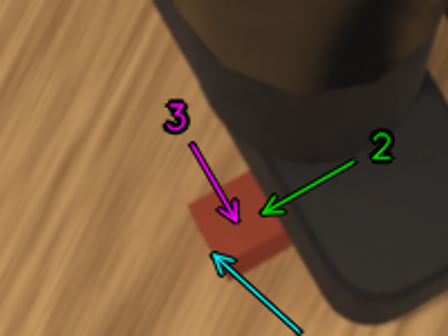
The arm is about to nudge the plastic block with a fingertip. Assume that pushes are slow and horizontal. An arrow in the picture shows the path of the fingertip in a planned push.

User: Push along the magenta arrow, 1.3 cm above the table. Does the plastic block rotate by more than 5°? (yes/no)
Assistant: no
